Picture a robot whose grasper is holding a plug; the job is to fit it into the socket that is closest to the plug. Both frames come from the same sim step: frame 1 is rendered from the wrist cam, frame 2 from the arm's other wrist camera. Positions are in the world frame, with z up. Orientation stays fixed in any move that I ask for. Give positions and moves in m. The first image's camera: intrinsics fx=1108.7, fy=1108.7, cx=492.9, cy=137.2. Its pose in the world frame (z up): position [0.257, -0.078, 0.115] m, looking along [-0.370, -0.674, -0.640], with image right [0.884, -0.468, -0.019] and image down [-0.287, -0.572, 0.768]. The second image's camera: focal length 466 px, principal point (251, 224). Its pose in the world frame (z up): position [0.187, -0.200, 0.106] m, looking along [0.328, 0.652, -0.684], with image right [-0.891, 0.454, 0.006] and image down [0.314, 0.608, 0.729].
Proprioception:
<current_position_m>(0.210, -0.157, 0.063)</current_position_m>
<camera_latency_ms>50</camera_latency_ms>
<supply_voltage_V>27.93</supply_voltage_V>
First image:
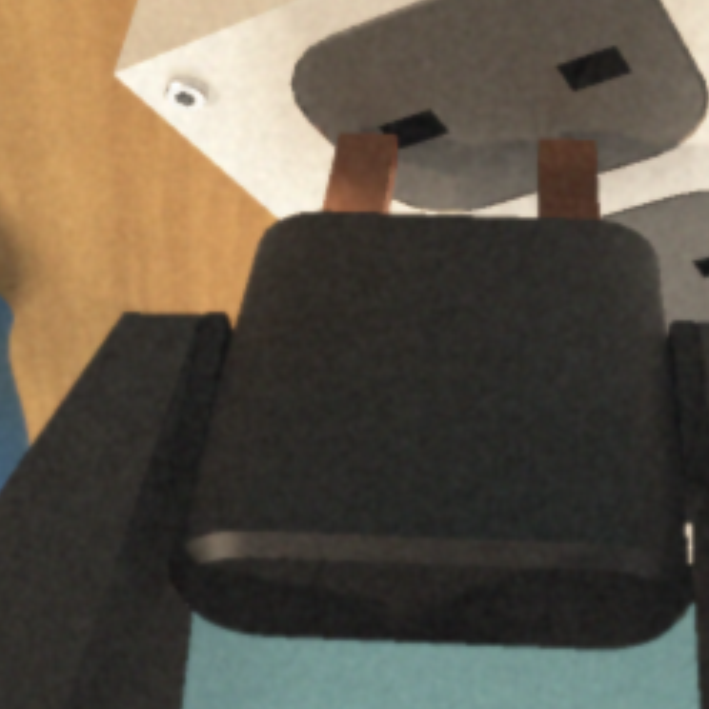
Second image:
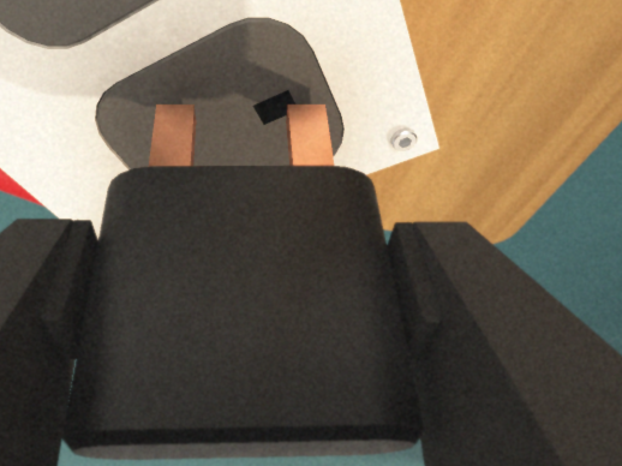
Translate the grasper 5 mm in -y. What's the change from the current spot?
(0.000, -0.005, 0.000)

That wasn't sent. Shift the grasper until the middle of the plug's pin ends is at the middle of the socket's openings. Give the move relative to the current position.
(0.006, 0.003, -0.002)

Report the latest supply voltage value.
27.93 V
